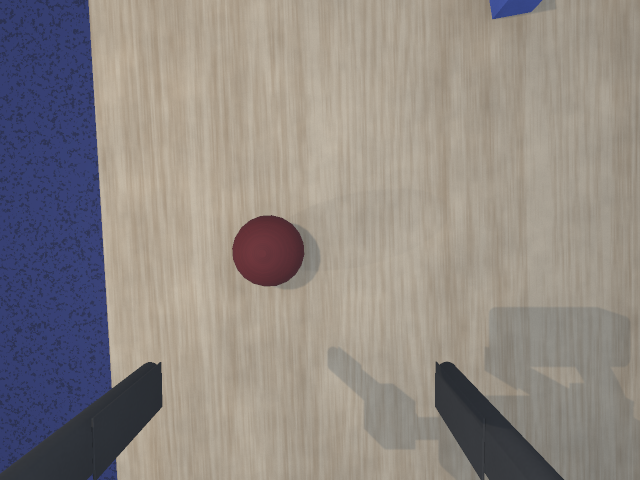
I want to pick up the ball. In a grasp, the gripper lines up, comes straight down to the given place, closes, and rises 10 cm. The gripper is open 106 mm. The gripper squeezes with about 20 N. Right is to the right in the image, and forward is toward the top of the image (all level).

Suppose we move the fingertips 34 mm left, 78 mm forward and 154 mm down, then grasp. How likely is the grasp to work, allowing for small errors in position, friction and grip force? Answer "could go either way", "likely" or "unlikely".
unlikely
